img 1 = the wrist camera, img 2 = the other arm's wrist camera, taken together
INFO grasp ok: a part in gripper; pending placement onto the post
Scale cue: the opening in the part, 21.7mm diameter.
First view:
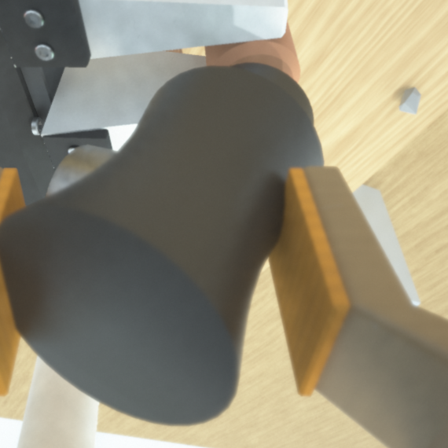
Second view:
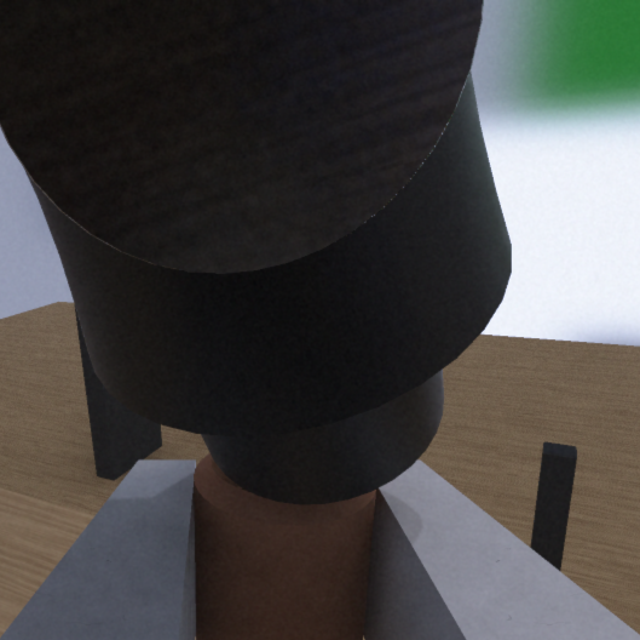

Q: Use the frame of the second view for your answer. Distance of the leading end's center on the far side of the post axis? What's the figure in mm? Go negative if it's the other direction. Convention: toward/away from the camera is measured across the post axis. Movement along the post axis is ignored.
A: -0.3
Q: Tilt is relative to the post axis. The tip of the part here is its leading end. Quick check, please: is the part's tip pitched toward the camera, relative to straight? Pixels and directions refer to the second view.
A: No
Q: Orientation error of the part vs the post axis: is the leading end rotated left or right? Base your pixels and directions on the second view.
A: right
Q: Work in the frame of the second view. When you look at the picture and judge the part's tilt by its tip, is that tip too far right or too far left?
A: The tip is too far right.
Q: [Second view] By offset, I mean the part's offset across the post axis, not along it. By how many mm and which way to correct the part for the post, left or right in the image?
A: 3.5 mm left
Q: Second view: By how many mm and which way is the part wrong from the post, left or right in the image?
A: 3.5 mm right
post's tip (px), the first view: (254,85)
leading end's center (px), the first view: (254,119)
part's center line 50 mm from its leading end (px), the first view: (155,252)
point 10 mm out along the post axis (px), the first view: (260,115)
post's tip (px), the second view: (284,460)
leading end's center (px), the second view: (317,401)
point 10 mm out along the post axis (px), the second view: (287,379)
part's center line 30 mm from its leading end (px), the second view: (248,156)
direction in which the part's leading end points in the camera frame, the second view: [0.29, 0.69, 0.66]
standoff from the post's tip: 7.6 mm
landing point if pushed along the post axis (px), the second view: (314,463)
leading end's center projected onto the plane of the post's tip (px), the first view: (250,96)
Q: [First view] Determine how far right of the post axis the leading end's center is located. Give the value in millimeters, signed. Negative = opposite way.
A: -1.4
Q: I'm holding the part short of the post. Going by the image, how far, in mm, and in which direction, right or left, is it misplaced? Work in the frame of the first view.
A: 1.4 mm, left
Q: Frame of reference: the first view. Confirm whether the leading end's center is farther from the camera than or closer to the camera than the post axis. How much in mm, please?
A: farther, 3.2 mm
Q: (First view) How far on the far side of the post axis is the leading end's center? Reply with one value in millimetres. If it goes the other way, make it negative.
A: 3.2
